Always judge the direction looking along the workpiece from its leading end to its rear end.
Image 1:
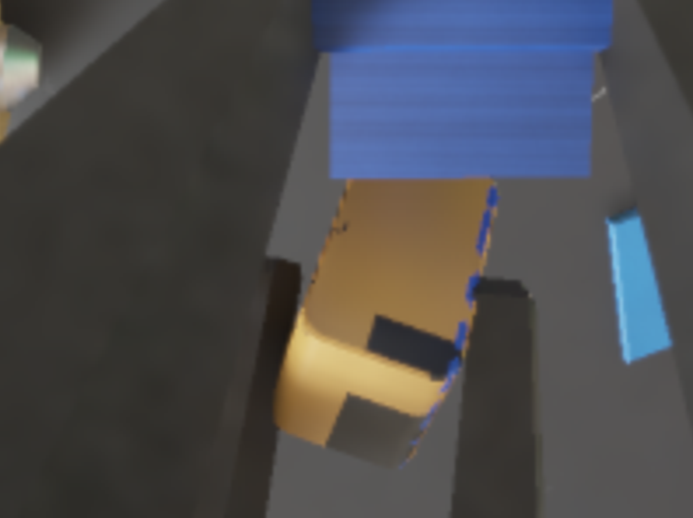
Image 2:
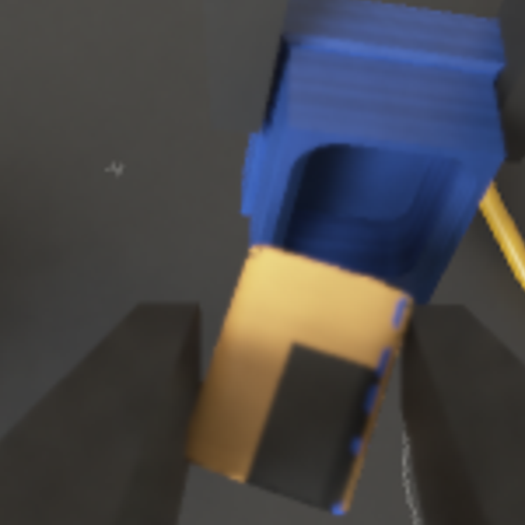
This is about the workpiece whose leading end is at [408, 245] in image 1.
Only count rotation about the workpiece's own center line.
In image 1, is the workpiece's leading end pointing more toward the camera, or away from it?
toward
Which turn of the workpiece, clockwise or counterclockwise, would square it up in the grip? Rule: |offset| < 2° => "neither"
counterclockwise
